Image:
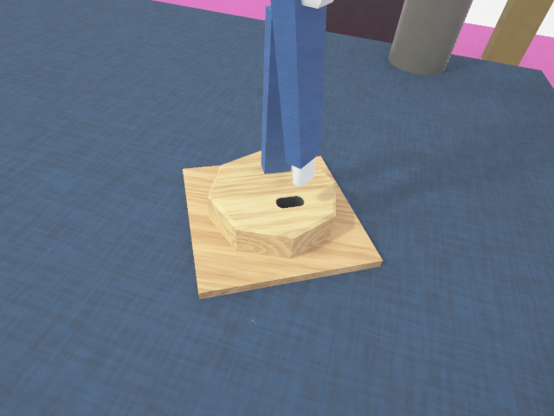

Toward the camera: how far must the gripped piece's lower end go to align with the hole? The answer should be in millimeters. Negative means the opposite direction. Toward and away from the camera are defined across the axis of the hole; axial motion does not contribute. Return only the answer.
0.8
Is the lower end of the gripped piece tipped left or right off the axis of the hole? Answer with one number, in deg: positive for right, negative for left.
9
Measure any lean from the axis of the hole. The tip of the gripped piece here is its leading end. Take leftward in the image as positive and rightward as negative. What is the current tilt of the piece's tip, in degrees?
-9°
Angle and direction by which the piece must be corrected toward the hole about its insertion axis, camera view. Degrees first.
35° clockwise
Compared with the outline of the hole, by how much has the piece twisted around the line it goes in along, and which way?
Anticlockwise, 35°.
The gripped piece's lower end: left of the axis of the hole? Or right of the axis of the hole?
Right
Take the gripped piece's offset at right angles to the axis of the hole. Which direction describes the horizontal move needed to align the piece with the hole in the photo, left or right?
Left
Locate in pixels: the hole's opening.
(290, 201)
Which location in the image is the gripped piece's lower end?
(304, 179)
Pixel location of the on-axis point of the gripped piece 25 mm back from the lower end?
(302, 120)
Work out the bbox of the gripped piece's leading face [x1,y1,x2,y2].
[293, 172, 314, 186]
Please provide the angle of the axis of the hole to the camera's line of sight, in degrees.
48°
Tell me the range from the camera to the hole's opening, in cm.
14.5 cm
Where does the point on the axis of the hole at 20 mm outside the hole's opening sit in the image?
(295, 162)
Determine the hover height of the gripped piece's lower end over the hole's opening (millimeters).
12.1 mm
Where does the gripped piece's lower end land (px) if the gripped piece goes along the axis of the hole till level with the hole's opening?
(300, 202)
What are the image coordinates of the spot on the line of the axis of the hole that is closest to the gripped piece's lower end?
(293, 179)
